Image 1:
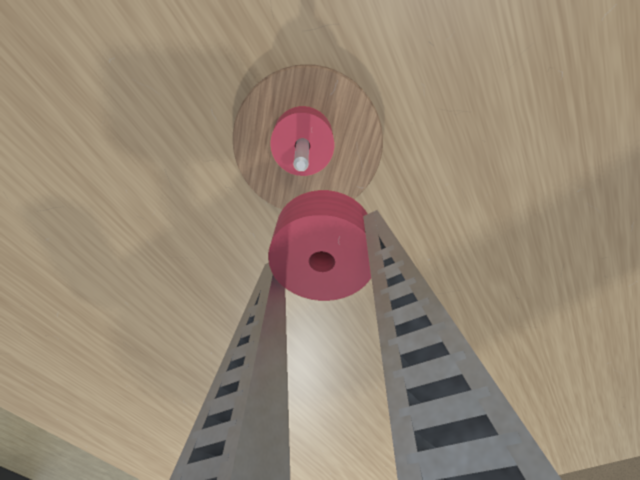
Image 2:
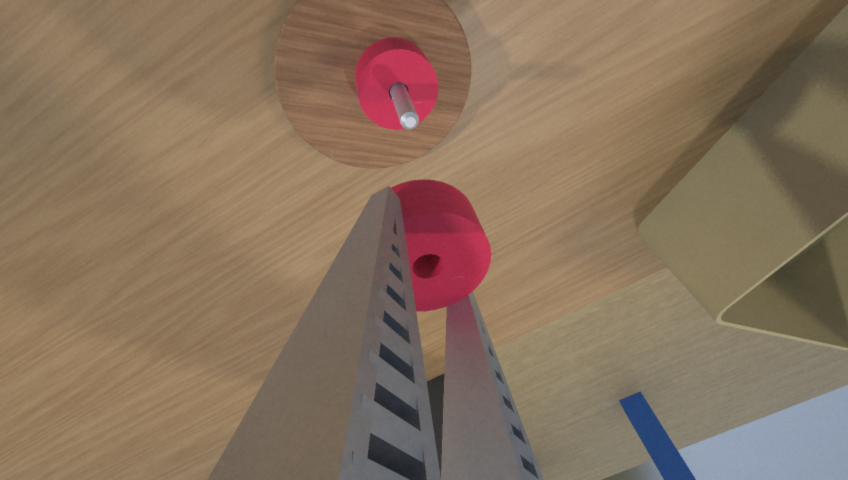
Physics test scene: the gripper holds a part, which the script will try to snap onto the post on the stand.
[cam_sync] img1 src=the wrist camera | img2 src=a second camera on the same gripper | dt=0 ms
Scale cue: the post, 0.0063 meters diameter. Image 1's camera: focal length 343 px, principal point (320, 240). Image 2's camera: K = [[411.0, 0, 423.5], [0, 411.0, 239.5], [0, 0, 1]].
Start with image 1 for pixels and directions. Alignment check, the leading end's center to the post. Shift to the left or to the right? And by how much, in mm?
Left, 8.9 mm
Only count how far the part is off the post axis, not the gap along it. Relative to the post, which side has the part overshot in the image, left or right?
Right
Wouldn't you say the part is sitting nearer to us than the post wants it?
No
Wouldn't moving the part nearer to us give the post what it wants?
Yes
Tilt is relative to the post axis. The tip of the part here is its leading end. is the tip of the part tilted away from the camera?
no
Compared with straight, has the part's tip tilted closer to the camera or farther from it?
Closer to the camera.
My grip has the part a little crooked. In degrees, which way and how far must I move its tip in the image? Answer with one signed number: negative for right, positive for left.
4°
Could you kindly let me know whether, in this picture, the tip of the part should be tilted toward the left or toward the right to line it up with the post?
The tip should be tilted toward the left.
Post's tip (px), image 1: (300, 165)
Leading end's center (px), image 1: (324, 233)
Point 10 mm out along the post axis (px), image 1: (300, 174)
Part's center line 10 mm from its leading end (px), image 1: (322, 251)
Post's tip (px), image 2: (410, 122)
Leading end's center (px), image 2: (418, 230)
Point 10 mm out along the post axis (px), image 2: (415, 136)
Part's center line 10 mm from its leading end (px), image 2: (424, 253)
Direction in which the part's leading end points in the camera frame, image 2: [-0.16, -0.60, 0.78]
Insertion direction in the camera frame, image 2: [-0.20, -0.65, 0.73]
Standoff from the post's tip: 45.3 mm
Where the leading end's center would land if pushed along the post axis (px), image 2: (394, 147)
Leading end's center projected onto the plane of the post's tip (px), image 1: (321, 177)
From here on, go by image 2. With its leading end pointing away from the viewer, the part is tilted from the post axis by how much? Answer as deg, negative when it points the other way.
4
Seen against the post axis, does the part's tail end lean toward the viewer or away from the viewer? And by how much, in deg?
Toward, 4°
